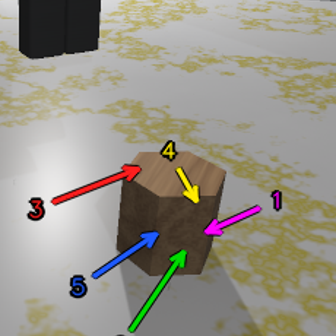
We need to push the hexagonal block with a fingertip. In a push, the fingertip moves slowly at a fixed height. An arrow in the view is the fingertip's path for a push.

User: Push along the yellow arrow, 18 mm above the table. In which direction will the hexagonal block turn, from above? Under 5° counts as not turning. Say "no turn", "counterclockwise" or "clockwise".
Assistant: clockwise
